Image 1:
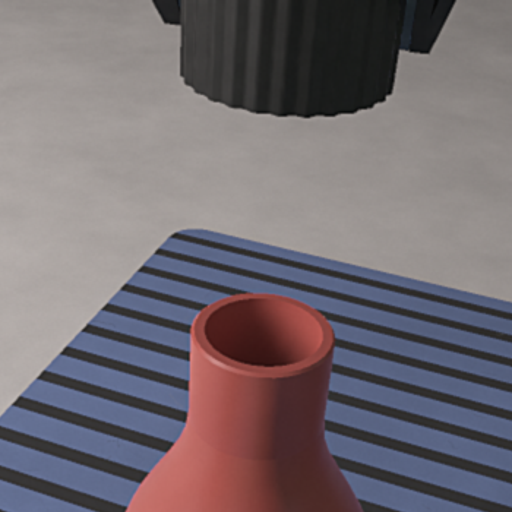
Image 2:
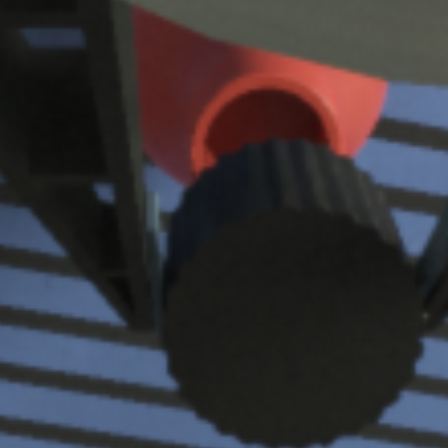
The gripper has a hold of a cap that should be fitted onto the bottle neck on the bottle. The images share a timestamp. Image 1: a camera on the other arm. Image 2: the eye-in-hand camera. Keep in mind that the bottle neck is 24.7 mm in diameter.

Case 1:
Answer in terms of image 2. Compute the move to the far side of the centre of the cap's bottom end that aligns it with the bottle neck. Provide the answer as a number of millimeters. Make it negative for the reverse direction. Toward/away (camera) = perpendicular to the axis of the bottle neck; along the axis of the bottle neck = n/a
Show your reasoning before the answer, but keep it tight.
Image 2: leading end at (280, 253), bottle neck at (266, 152)
Image 1: leading end at (286, 76), bottle neck at (263, 330)
Let g be the gap along the axis, d the offset away from image 2's camera, and s the offset to the right in image 2
s ≈ -0.3 mm
In image 2 it looks 12.8 mm out along the axis: 0.28 g + 0.96 d = 12.8
In image 1 it looks 36.3 mm out along the axis: 0.82 g + 0.57 d - 0.04 s = 36.3
Solving: g = 43.9 mm, d = 0.5 mm
Final answer: -0.5
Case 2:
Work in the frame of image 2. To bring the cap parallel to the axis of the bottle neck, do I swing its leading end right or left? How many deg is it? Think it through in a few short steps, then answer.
Leading end at (280, 253)
20 mm back along its center line: (289, 313)
If it were straight, that would be at (289, 313)
The difference has a component of 0.0 px right
At about 8.52 px/mm, that's 0.0 / 8.52 = 0.0 mm
Its back end leans asin(0.0 / 20) = 0° that way
Final answer: 0°
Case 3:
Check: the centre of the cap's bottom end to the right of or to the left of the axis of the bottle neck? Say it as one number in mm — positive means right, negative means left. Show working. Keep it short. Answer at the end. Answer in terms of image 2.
Leading end at (280, 253), bottle neck at (266, 152)
Gap along the axis ≈ 44.1 mm
Pushed straight on, it lands at (264, 154)
Its miss has a component of 2.0 px left
Scale that way ≈ 6.32 px/mm
Offset = 2.0 / 6.32 = 0.3 mm
Final answer: -0.3
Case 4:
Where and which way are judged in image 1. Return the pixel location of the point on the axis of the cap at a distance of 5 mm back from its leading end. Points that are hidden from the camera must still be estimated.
(289, 40)
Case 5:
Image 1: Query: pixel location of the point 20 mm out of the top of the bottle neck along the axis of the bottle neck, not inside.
(272, 226)
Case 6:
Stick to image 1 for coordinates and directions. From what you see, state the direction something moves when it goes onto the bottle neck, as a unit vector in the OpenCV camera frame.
[-0.06, 0.80, 0.59]
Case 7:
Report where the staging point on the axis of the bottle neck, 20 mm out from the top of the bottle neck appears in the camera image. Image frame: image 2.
(272, 192)
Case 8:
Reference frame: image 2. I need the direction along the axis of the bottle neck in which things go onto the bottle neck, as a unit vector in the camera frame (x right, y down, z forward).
[0.00, -0.53, 0.85]
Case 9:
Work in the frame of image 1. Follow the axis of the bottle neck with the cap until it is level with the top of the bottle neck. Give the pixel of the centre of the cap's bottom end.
(265, 330)
